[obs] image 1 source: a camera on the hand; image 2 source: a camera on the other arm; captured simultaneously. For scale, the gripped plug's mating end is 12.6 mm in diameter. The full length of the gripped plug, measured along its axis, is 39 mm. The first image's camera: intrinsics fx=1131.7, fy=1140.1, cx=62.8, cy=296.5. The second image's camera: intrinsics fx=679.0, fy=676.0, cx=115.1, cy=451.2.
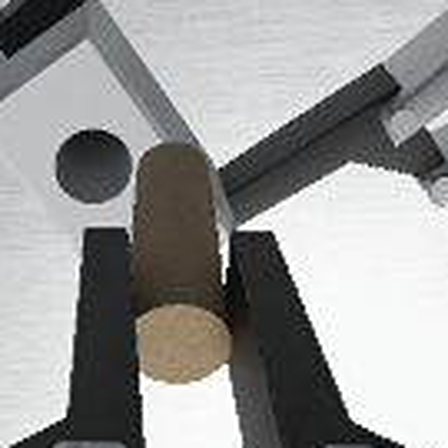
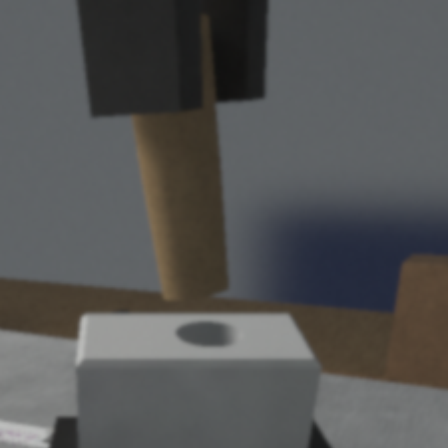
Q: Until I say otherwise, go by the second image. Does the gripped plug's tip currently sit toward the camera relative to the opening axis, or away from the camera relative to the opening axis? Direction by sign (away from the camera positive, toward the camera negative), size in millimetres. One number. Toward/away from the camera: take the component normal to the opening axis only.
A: -12
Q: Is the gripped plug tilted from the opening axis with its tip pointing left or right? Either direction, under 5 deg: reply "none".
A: right
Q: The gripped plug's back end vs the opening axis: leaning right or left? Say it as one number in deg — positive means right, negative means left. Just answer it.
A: -11.0
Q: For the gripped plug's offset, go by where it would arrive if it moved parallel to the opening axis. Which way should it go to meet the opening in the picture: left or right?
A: Right
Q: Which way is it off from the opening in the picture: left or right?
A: Left
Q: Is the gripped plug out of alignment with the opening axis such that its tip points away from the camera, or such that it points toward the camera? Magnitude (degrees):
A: 9.5 deg toward
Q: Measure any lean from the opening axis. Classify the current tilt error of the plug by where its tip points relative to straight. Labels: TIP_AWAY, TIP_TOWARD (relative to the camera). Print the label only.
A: TIP_TOWARD
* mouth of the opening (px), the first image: (93, 167)
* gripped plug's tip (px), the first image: (172, 172)
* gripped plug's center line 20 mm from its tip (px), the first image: (175, 253)
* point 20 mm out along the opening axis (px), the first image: (95, 211)
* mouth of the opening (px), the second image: (209, 333)
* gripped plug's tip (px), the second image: (196, 292)
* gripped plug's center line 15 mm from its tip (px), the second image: (184, 198)
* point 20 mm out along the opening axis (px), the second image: (217, 227)
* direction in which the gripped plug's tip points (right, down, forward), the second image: [0.17, 0.92, 0.36]
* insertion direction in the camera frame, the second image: [0.00, 0.84, 0.54]
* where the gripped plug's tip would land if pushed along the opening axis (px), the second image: (191, 358)
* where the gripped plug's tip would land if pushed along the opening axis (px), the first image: (166, 147)
